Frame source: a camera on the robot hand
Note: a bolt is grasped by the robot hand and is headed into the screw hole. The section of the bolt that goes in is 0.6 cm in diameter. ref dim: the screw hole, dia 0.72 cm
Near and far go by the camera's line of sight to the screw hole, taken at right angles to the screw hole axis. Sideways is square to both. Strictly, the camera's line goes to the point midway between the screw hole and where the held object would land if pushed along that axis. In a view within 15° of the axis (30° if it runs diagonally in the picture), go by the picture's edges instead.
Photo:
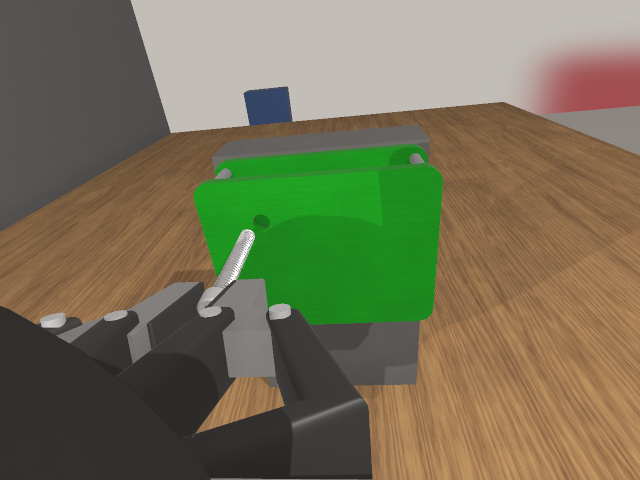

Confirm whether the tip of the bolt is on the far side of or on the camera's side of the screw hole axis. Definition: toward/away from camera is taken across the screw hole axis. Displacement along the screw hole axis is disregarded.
Far side
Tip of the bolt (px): [248, 235]
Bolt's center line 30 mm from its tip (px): [226, 280]
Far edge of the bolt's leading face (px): [245, 240]
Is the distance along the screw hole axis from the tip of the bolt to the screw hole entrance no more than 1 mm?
No
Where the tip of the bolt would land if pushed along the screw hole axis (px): [251, 227]
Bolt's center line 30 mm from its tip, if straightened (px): [226, 280]
